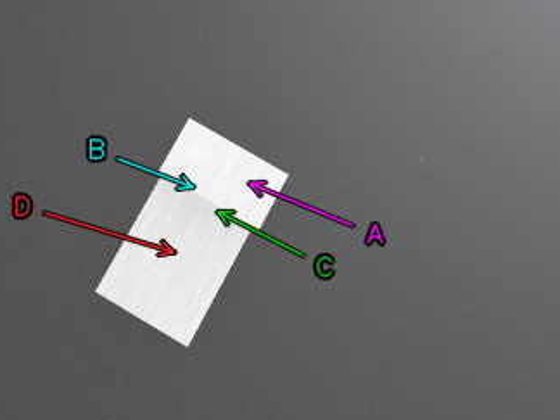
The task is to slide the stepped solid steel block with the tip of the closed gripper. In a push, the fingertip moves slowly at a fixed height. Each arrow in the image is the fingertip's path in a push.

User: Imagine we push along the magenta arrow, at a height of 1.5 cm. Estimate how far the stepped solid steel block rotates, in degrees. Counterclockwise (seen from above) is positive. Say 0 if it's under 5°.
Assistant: 16

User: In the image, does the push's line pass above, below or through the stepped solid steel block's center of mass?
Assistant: Above it

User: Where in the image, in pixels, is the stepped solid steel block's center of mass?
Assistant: (203, 206)

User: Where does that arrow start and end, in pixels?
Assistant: From (352, 225) to (250, 183)
